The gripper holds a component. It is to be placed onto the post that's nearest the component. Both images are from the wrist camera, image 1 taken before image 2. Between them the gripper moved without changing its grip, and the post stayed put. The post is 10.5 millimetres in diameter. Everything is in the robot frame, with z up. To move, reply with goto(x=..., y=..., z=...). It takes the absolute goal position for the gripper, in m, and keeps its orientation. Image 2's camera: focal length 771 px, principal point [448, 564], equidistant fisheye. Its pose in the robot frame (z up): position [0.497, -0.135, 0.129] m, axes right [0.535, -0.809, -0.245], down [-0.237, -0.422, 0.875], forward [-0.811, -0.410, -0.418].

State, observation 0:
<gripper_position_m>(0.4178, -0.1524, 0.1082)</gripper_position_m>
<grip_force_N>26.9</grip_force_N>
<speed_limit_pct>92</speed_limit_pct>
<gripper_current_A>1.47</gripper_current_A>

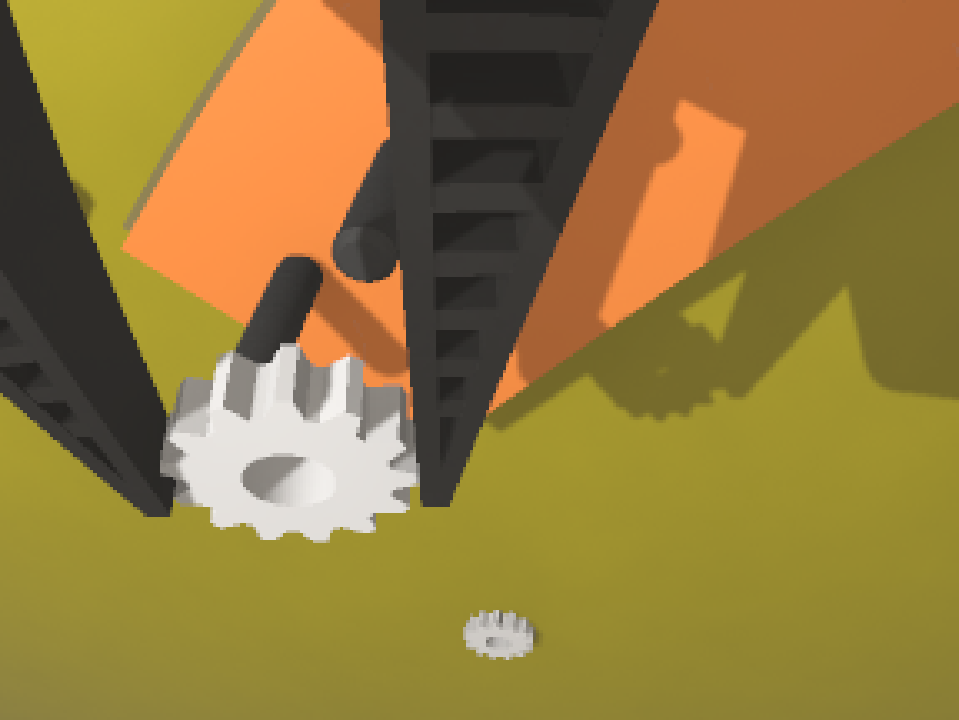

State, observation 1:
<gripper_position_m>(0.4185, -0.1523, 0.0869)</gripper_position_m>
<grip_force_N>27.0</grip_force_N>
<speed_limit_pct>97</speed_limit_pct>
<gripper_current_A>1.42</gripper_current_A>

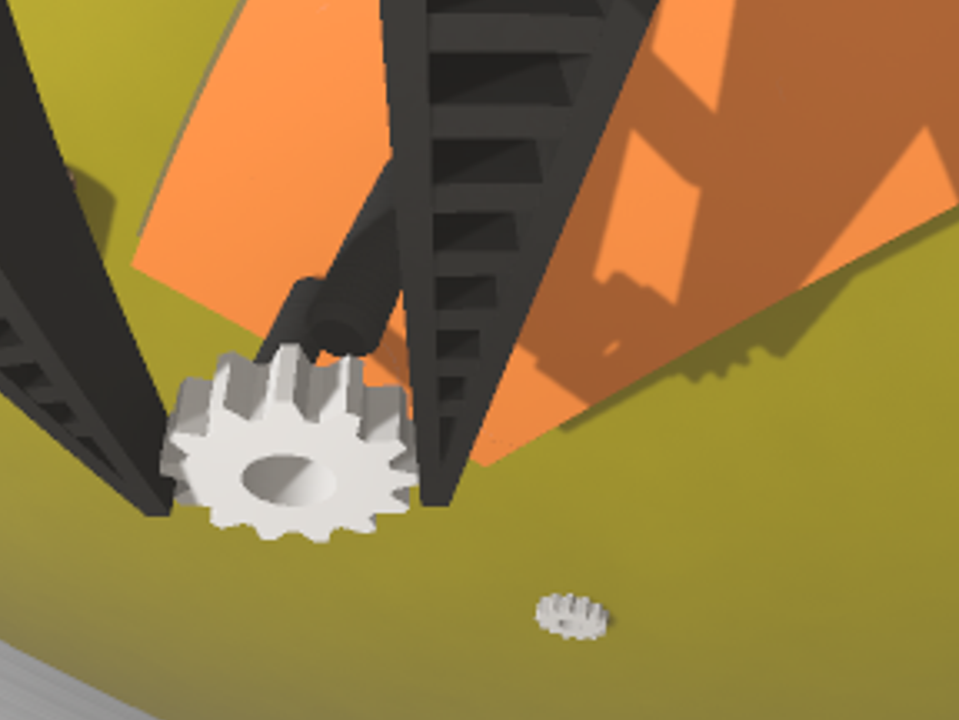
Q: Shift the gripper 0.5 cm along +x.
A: goto(x=0.4235, y=-0.1523, z=0.0869)
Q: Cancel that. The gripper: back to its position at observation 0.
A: goto(x=0.4178, y=-0.1524, z=0.1082)
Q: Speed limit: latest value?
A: 97%
